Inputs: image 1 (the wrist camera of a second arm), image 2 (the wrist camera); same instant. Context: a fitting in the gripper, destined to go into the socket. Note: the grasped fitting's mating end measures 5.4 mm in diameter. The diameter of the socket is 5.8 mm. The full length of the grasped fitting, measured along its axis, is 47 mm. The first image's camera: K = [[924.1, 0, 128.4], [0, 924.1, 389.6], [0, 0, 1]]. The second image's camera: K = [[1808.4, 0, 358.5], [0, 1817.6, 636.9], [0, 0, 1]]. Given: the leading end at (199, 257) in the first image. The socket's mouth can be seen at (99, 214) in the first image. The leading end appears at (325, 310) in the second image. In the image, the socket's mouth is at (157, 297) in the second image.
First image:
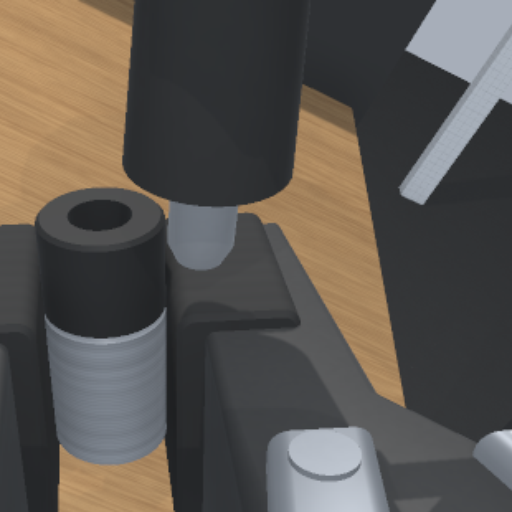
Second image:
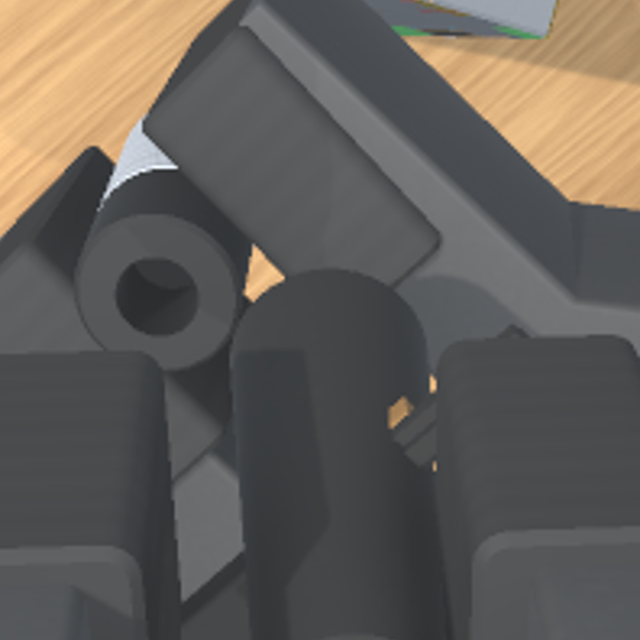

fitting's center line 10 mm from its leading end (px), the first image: (209, 143)
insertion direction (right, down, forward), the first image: [0.03, 0.78, 0.63]
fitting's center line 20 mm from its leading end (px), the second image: (335, 445)
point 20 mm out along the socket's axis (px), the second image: (117, 432)
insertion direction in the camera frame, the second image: [0.03, -0.56, 0.83]
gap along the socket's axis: 0.3 mm
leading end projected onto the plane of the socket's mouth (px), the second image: (326, 309)
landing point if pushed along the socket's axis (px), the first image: (199, 260)
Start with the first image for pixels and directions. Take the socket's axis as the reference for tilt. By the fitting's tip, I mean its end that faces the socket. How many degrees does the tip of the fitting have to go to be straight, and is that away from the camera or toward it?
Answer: 2°, toward the camera
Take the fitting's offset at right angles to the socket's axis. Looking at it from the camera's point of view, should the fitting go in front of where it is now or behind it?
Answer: behind
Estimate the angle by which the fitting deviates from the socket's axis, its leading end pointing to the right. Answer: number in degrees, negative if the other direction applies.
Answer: -3
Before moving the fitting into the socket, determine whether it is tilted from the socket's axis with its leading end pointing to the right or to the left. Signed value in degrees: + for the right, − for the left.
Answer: -3
